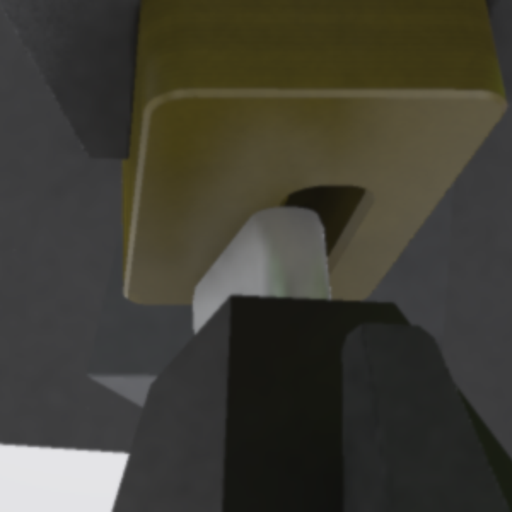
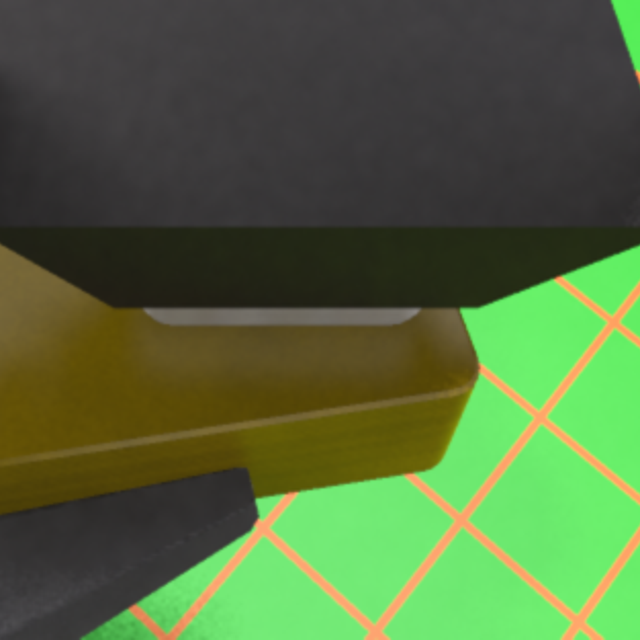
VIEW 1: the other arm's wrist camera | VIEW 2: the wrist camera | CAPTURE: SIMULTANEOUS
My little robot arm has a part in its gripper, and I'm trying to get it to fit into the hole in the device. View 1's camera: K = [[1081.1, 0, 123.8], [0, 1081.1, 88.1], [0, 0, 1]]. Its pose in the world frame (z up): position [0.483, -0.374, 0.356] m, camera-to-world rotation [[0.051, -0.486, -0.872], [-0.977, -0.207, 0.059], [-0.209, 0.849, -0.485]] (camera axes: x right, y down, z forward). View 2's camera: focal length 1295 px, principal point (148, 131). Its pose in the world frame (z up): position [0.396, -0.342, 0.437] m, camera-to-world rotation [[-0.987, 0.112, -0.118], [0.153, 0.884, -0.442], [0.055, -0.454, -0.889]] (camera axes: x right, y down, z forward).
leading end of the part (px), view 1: (251, 256)
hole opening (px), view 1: (306, 244)
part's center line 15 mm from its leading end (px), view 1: (261, 391)
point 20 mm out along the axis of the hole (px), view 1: (325, 432)
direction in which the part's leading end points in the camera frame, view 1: [-0.02, -0.87, 0.49]
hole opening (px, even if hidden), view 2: (236, 256)
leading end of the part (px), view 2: (279, 295)
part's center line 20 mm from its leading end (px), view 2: (300, 176)
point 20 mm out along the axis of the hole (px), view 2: (251, 136)
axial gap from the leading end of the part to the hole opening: 0 mm
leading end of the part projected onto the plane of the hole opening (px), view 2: (279, 296)
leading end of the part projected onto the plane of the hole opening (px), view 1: (251, 254)

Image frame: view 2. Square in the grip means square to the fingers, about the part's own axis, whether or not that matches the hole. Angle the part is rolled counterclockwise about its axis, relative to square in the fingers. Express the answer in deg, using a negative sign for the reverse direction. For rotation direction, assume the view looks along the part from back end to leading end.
0

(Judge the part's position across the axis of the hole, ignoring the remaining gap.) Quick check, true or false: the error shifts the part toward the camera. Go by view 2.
True

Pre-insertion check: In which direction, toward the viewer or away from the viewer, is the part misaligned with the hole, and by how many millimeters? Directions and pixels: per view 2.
Toward the viewer, 4 mm

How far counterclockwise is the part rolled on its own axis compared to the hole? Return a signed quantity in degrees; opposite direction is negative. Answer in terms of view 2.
-9

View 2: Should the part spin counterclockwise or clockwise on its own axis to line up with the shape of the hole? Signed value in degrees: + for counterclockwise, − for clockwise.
9

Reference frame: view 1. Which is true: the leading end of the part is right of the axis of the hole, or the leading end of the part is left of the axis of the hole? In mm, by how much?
6 mm left

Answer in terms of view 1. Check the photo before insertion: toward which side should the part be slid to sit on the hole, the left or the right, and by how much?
The right, 6 mm

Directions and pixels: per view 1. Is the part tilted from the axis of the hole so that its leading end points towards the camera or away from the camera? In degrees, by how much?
0°
